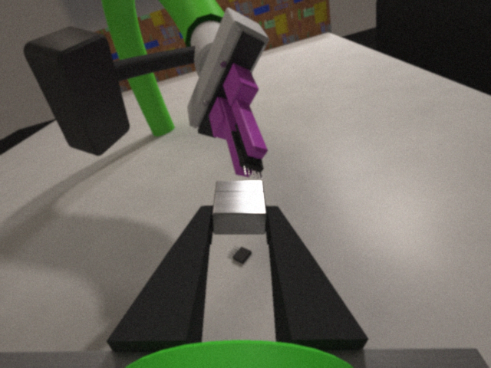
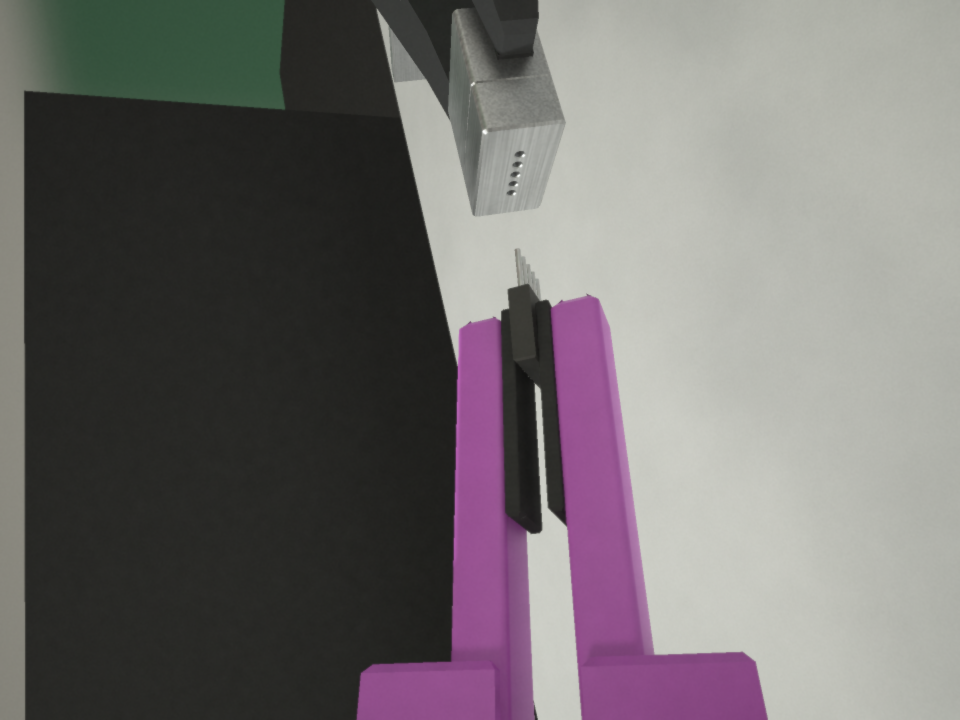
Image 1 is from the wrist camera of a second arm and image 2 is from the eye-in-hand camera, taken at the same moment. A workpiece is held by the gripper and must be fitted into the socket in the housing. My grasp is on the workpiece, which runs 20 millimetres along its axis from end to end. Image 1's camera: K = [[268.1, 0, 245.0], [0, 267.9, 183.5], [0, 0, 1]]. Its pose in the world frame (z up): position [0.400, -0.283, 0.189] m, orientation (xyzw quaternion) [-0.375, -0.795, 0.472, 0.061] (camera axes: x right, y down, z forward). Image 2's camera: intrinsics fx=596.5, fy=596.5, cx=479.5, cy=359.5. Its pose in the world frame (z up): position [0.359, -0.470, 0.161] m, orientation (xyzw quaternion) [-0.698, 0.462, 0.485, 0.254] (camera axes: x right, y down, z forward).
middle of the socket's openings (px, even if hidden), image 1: (239, 191)
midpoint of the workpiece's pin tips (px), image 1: (253, 177)
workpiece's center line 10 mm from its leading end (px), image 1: (251, 165)
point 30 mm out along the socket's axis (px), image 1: (239, 160)
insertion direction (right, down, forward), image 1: [0.02, 0.58, -0.81]
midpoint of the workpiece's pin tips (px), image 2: (527, 265)
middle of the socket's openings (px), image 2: (515, 174)
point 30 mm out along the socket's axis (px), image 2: (560, 342)
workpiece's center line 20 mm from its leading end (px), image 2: (538, 373)
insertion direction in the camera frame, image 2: [-0.20, -0.93, 0.31]
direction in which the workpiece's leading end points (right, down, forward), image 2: [-0.05, -0.91, 0.42]
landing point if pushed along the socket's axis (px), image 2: (510, 201)
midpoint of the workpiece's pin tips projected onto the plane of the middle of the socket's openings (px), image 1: (254, 191)
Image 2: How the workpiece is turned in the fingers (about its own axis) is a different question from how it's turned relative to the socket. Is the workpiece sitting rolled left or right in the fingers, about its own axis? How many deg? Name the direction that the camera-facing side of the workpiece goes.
0°
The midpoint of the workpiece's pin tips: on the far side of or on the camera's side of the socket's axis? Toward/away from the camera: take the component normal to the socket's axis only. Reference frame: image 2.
far side
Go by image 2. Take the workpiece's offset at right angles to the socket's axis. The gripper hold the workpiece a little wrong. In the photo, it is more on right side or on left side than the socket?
Left side
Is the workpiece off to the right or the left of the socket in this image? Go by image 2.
The left
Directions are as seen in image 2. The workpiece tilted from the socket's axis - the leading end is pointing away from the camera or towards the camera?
away
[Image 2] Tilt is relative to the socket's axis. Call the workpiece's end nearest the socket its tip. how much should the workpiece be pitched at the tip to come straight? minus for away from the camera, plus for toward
+8°
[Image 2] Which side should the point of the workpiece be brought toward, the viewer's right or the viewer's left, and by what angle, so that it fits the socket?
The viewer's left, 7°
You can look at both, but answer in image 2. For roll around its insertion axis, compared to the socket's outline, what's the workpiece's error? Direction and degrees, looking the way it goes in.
Counterclockwise 26°
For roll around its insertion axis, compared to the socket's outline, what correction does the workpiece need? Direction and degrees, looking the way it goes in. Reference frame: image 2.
Clockwise 26°
